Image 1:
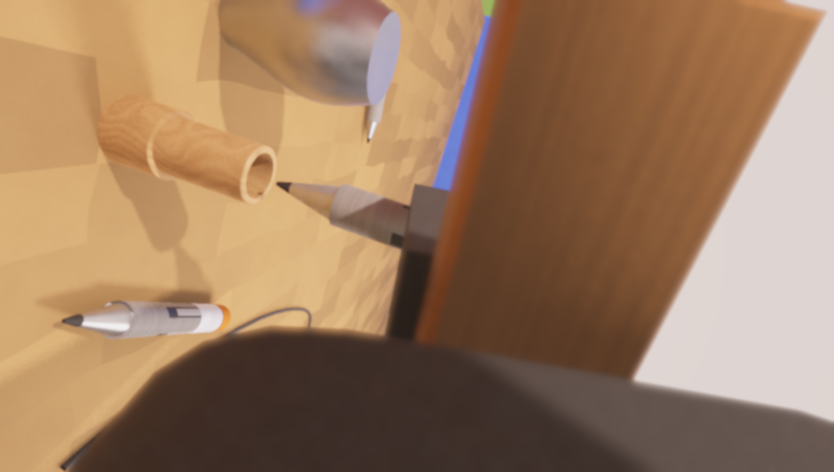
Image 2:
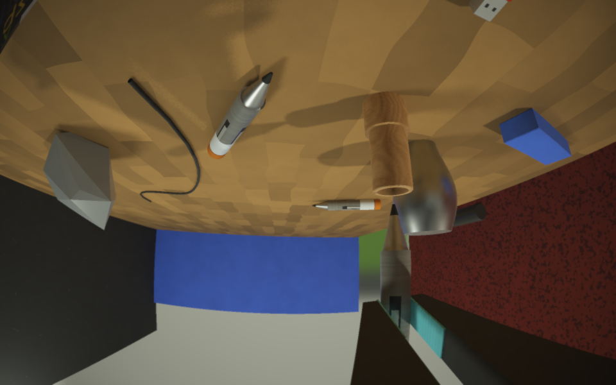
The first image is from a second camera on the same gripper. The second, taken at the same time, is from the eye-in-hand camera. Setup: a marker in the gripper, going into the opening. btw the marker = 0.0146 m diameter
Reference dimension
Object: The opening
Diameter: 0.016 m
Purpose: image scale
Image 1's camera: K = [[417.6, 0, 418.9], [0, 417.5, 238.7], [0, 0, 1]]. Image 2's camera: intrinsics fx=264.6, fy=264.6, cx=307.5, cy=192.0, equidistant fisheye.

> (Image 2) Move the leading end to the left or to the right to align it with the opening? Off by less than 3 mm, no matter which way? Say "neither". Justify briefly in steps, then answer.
Leading end at (393, 204), opening at (393, 191)
Gap along the axis ≈ 6.5 mm
Pushed straight in, it lands at (392, 191)
Its miss has a component of 0.3 px to the left
Scale that way ≈ 1.99 px/mm
Offset = 0.3 / 1.99 = 0.2 mm
=> neither
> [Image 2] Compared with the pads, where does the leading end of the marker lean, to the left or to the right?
Right
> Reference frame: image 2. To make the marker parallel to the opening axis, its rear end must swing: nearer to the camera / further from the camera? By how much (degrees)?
0°
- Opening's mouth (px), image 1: (260, 175)
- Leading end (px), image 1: (277, 183)
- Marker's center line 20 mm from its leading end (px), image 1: (332, 202)
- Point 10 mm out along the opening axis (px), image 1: (287, 185)
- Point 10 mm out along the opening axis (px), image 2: (394, 211)
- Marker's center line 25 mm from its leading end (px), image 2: (395, 255)
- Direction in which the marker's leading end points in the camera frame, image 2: [0.01, -0.97, 0.24]
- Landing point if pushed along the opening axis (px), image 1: (259, 177)
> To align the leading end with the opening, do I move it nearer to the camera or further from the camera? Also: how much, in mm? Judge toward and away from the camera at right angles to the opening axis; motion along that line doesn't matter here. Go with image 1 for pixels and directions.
0.3 mm further
